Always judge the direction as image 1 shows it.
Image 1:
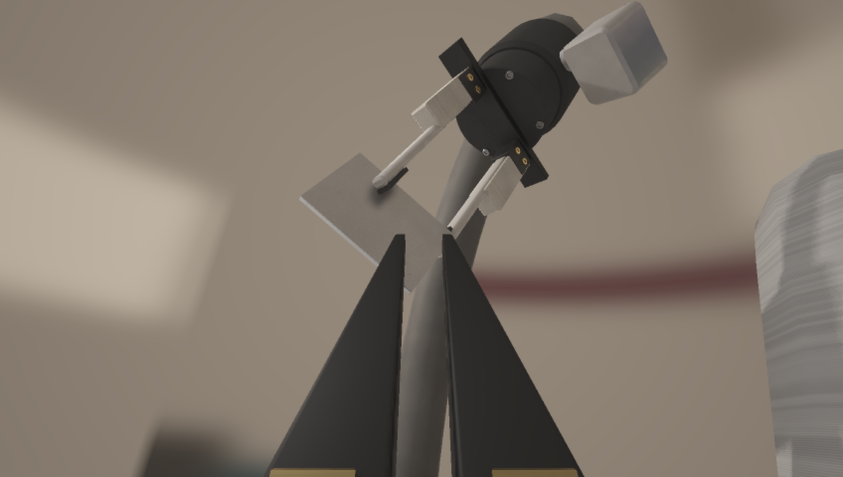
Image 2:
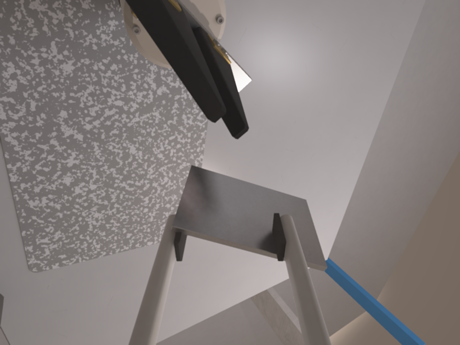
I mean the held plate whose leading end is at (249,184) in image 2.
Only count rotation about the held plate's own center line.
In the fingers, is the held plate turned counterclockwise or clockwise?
Counterclockwise
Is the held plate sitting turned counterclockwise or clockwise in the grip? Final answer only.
Counterclockwise
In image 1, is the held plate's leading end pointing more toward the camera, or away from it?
Toward
